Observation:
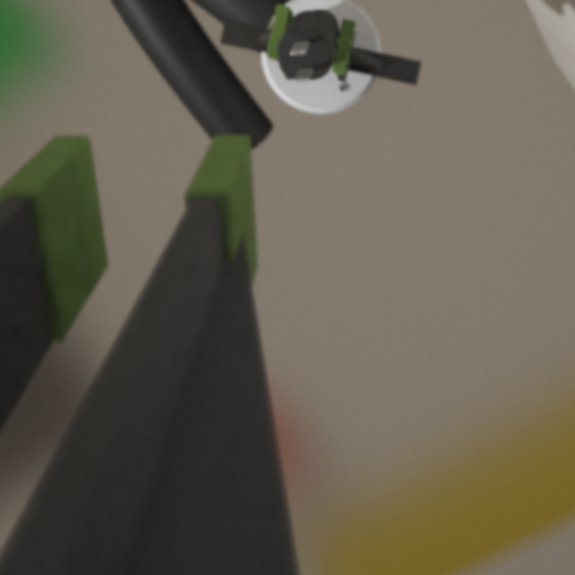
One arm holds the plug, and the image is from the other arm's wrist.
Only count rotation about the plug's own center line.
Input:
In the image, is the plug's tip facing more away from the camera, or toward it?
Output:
toward
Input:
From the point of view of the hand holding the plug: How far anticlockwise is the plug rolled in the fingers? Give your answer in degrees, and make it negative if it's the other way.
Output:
-17.3
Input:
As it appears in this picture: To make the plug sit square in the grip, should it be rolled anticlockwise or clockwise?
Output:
clockwise
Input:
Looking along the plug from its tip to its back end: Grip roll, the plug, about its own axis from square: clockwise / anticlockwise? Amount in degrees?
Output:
17.3° anticlockwise
